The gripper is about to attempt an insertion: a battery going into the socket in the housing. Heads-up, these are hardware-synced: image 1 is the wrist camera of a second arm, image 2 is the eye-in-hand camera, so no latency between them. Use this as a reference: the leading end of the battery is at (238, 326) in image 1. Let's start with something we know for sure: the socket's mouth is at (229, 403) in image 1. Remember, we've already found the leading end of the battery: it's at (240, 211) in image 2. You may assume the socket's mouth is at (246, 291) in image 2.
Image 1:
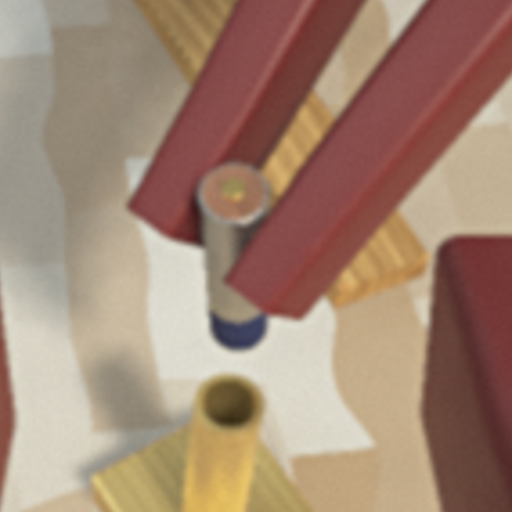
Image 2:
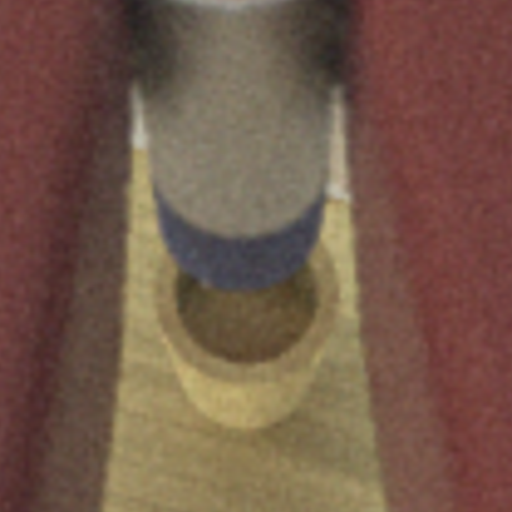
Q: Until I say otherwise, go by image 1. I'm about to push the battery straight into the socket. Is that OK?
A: No. Swing the battery's back end 4.5 degrees right and 6.9 degrees farther from the camera, pivoting on its bottom. Shift the battery 1.3 mm farther from the camera. Then push it straight in.
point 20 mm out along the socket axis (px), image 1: (237, 350)
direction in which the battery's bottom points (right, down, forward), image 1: [0.08, 0.42, 0.91]
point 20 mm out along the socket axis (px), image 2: (246, 254)
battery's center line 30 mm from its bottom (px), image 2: (236, 23)
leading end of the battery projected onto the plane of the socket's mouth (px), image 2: (241, 274)
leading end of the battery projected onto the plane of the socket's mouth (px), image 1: (226, 408)
